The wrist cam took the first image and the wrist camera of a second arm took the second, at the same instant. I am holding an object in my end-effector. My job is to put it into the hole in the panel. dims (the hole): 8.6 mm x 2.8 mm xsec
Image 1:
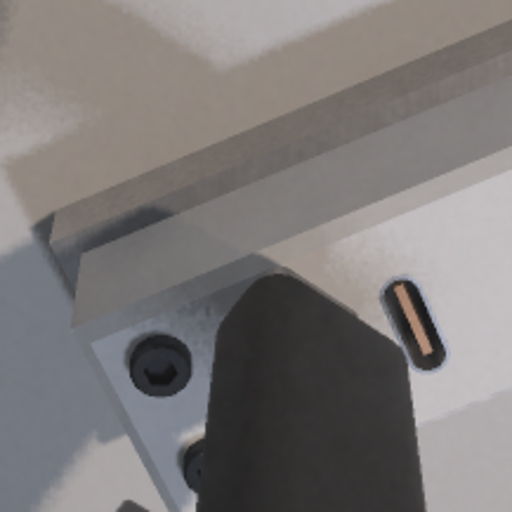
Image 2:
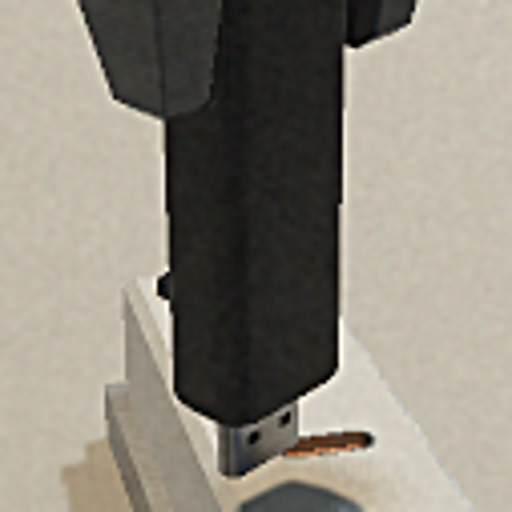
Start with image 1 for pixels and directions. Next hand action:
Tilt the object's rear end 4.5° to the right, pivoting on its tip. Turn it 31.6° clockwise, as seen from its rear end. Move the object 7.3 mm to the right and 6.2 mm away from the viewer. Then guide it straight in.
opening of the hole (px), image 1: [415, 325]
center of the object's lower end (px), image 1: [311, 299]
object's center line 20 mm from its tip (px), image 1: [312, 459]
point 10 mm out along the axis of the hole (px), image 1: [436, 396]
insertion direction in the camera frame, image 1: [-0.07, -0.29, 0.95]
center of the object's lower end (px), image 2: [258, 456]
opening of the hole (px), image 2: [323, 444]
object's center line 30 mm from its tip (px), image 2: [254, 117]
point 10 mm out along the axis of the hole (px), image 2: [326, 340]
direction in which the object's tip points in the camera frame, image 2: [-0.06, 0.83, 0.55]
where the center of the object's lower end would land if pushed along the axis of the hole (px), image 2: [258, 490]
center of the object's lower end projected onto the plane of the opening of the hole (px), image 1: [308, 278]

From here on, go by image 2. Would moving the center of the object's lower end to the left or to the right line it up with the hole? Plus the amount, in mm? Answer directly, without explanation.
right, 5.4 mm

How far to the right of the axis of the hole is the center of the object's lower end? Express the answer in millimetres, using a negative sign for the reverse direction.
-5.4
